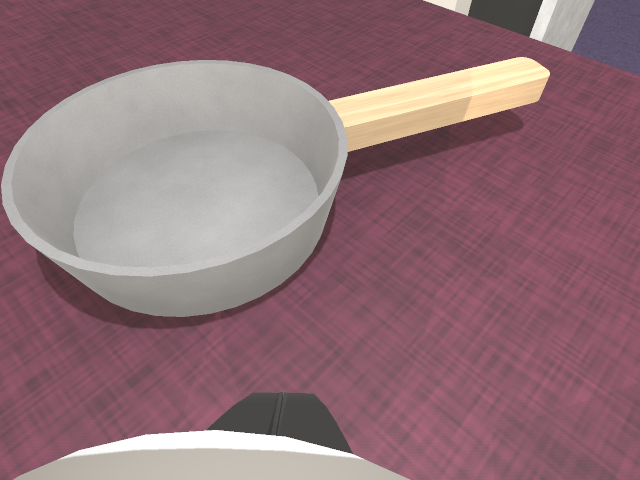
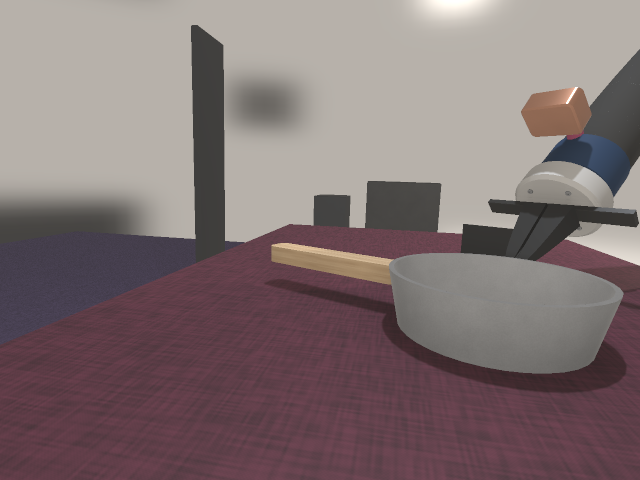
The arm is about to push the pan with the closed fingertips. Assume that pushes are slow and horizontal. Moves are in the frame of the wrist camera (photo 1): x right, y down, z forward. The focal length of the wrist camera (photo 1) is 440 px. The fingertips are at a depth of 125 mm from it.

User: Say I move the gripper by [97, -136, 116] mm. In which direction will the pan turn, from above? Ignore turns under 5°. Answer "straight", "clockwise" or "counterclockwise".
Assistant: counterclockwise

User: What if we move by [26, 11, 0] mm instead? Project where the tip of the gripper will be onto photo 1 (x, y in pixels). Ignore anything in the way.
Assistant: [375, 438]

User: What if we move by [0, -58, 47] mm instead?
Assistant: [293, 207]

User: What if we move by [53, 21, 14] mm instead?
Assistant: [454, 450]

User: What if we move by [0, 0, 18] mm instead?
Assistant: [288, 379]

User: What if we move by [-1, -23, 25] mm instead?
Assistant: [285, 306]
